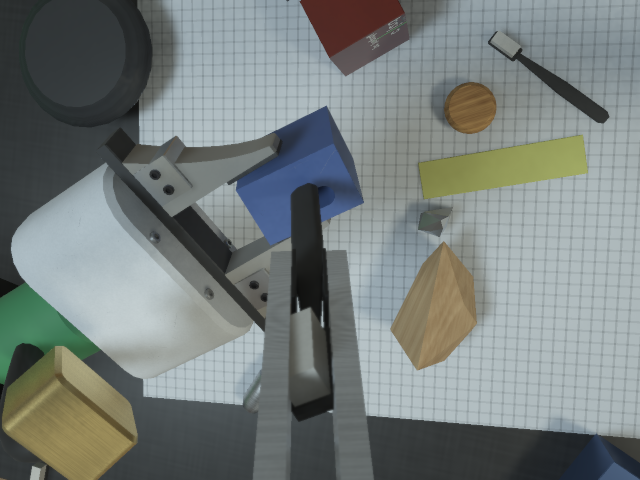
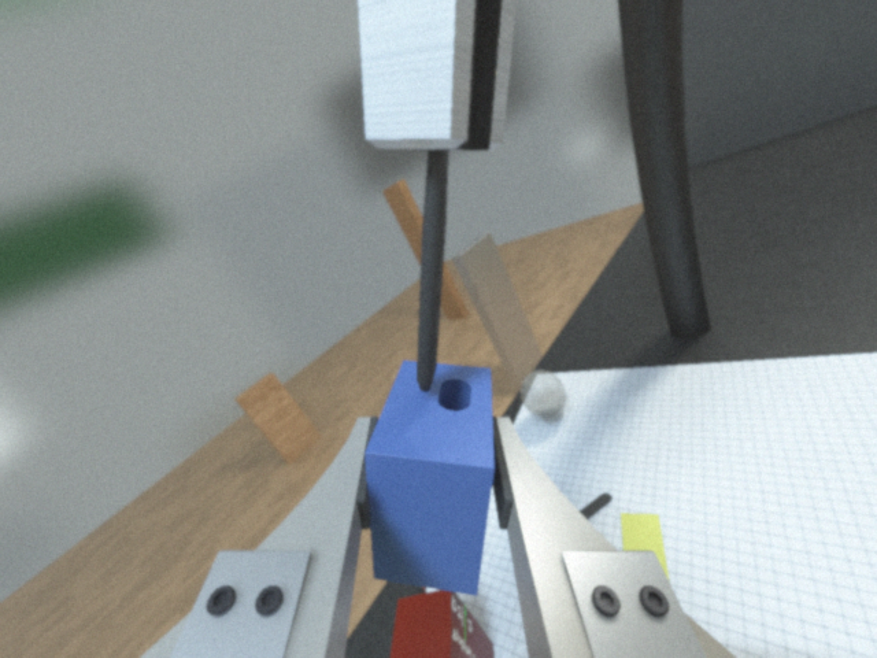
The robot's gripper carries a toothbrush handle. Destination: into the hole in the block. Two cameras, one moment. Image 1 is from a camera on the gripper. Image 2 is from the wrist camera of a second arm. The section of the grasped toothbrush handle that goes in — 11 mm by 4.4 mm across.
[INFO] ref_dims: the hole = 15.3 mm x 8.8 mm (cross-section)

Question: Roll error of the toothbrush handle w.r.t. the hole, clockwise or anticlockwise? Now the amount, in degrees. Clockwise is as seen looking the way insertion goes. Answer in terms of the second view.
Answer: Clockwise, 1 degree
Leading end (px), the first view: (304, 188)
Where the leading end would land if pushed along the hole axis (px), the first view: (303, 184)
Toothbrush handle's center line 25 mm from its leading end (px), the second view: (430, 298)
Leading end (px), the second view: (426, 384)
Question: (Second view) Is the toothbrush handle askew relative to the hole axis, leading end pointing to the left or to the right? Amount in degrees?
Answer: Left, 1 degree
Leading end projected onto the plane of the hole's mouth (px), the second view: (425, 393)
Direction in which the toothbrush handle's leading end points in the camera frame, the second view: [-0.05, 0.90, 0.44]
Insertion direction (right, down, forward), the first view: [-0.05, -0.50, 0.86]
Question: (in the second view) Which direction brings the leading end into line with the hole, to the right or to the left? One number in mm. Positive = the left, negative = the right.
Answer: -8
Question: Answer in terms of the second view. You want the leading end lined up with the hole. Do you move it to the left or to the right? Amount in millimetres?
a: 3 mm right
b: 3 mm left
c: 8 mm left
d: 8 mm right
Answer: d
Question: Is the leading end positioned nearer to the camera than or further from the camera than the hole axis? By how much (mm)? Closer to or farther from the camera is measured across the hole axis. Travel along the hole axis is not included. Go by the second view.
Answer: Nearer, 1 mm
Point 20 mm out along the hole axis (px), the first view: (318, 224)
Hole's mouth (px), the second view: (455, 394)
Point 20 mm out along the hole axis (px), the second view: (459, 328)
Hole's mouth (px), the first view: (316, 199)
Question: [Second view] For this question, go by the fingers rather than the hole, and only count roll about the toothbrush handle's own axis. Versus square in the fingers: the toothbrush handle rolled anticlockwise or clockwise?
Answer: Anticlockwise
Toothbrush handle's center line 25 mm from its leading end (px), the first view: (305, 221)
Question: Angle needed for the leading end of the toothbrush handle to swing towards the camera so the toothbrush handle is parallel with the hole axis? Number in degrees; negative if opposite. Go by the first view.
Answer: -2
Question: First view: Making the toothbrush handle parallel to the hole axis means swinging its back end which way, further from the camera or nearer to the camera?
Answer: Nearer
